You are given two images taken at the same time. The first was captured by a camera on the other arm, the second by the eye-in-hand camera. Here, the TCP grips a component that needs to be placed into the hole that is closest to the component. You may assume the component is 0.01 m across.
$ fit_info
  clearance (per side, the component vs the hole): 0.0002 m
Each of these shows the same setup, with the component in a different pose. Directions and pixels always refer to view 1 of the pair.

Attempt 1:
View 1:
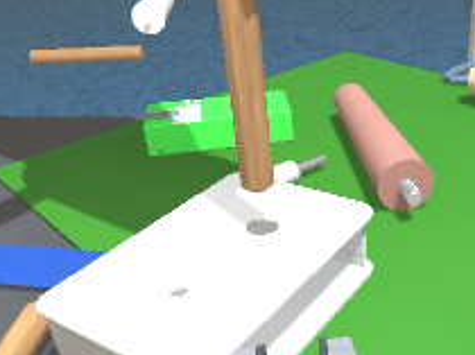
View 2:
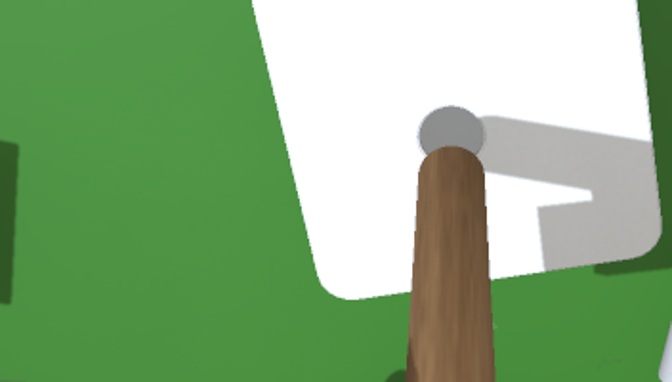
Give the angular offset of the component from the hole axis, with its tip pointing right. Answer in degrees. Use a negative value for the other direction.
0

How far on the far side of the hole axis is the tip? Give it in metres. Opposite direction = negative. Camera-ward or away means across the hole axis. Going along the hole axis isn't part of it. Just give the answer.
0.0000

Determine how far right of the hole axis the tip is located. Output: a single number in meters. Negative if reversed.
0.0000
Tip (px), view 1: (257, 185)
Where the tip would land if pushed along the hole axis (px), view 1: (262, 225)
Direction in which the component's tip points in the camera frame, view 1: [0.05, 0.85, 0.52]
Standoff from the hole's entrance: 0.0141 m

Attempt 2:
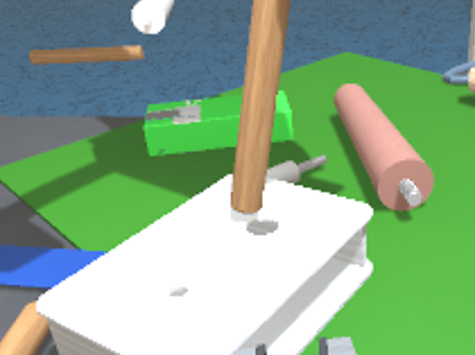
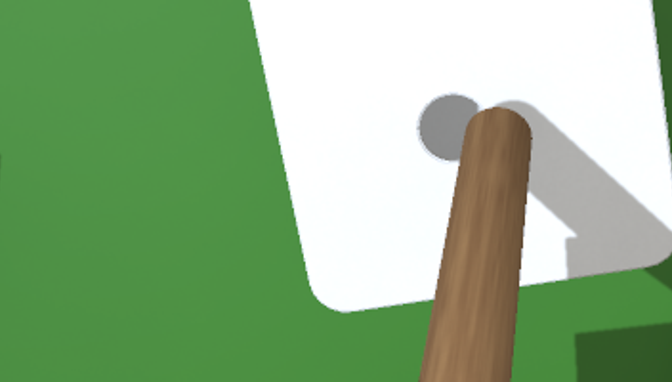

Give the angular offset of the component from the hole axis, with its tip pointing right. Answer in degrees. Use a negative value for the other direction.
-13

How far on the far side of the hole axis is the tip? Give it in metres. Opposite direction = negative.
0.0050

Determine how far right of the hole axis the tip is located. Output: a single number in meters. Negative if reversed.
-0.0046
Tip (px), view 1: (245, 208)
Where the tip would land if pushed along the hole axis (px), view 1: (246, 219)
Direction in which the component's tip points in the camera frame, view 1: [-0.16, 0.89, 0.42]
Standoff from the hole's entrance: 0.0040 m

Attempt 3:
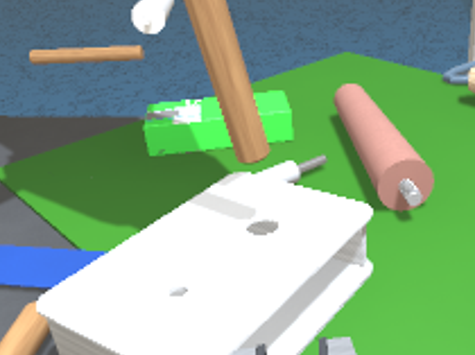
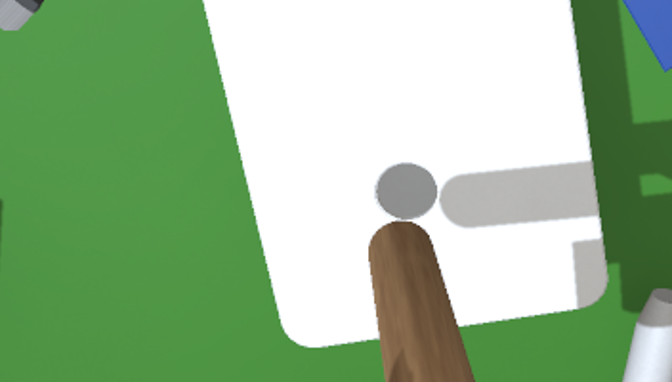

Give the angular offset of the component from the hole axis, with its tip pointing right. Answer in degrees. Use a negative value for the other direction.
10

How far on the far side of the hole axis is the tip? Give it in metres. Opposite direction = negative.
-0.0002

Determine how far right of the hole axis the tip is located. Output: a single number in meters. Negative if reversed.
-0.0001
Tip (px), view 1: (254, 157)
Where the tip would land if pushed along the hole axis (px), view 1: (262, 225)
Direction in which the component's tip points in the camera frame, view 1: [0.22, 0.82, 0.53]
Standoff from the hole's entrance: 0.0235 m

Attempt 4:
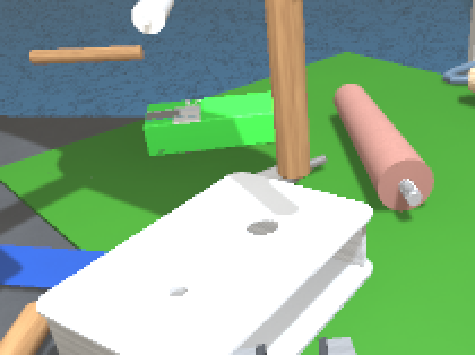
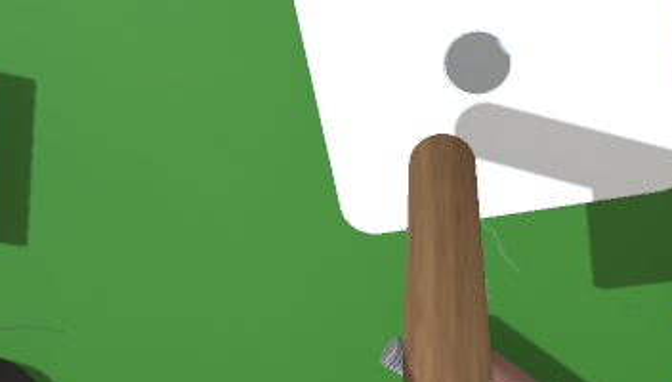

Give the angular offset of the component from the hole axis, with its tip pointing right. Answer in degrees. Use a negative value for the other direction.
-1

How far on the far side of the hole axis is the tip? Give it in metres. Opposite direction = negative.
0.0027

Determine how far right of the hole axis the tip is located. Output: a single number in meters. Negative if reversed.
0.0112
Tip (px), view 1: (294, 174)
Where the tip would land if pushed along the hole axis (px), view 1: (297, 217)
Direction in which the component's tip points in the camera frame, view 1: [0.04, 0.87, 0.49]
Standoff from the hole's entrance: 0.0154 m

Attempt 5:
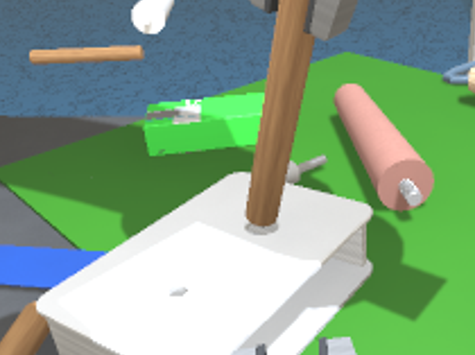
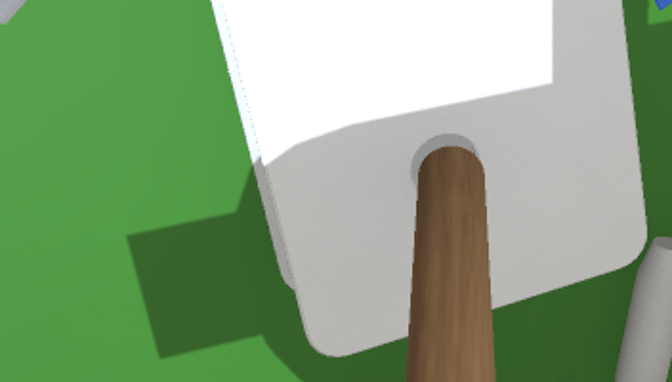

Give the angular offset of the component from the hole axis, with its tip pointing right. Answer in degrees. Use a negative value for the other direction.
-12

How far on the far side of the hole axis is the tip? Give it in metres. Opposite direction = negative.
-0.0001

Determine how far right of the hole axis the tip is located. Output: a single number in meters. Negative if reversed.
-0.0002
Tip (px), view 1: (261, 217)
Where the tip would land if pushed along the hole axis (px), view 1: (261, 225)
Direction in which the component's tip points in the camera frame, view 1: [-0.19, 0.73, 0.66]
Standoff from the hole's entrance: 0.0029 m

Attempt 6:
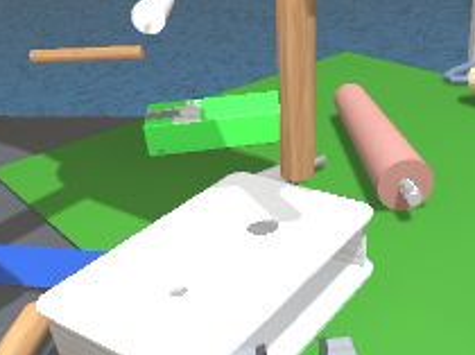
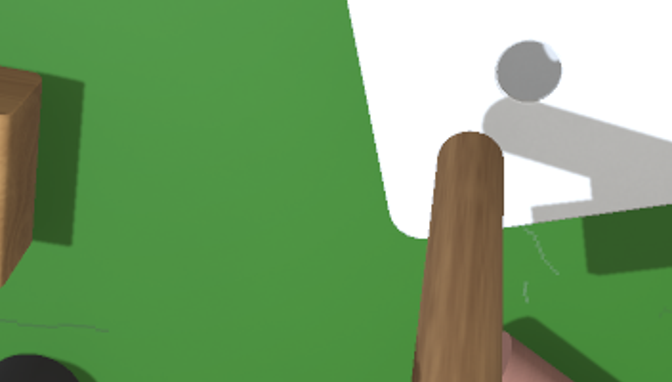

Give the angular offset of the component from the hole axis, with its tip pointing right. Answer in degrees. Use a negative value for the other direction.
-3

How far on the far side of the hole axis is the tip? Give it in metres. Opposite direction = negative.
-0.0019

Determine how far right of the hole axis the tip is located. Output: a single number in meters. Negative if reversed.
0.0120
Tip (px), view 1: (297, 176)
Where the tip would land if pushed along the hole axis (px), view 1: (301, 225)
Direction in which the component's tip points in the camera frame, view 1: [0.00, 0.85, 0.52]
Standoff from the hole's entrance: 0.0168 m
